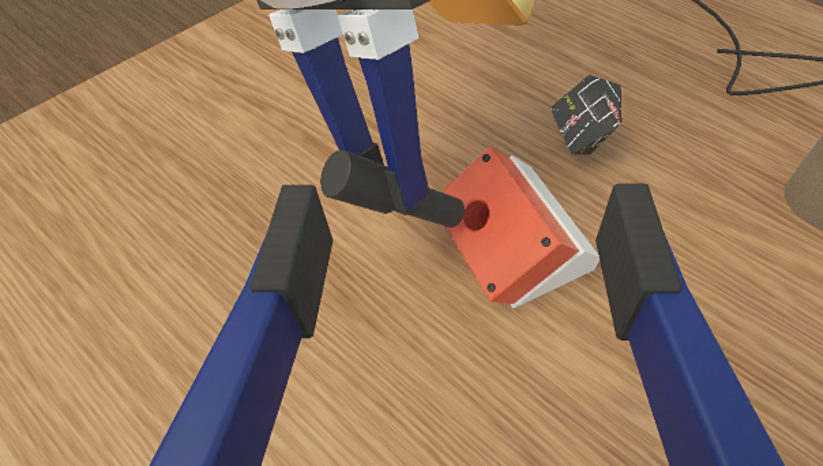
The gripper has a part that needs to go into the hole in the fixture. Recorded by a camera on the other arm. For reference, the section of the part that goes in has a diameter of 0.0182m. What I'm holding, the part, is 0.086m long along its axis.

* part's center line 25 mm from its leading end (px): [425, 203]
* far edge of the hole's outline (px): [463, 210]
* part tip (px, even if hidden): [455, 213]
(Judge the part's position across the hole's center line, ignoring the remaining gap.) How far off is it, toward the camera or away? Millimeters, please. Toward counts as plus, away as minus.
-9 mm
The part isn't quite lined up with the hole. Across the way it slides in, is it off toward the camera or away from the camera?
away
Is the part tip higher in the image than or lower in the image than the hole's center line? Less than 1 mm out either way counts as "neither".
lower
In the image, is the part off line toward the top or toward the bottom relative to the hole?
Toward the bottom
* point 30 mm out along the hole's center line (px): [446, 204]
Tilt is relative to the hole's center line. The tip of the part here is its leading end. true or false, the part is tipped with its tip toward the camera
true
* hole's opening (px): [474, 215]
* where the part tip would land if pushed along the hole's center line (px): [461, 215]
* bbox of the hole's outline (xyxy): [462, 200, 488, 230]
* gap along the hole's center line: 6 mm
